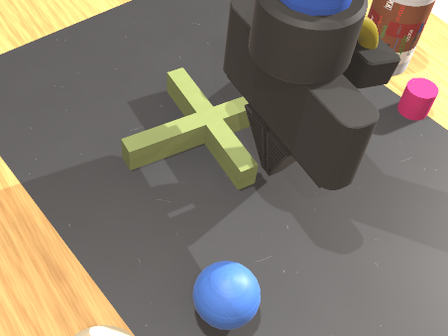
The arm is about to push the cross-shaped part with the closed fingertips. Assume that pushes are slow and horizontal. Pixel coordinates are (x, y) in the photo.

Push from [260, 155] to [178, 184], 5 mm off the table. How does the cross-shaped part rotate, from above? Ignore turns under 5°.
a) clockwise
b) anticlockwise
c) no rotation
a

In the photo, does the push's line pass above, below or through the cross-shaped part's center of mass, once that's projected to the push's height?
Below it

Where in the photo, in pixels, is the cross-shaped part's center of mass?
[208, 125]
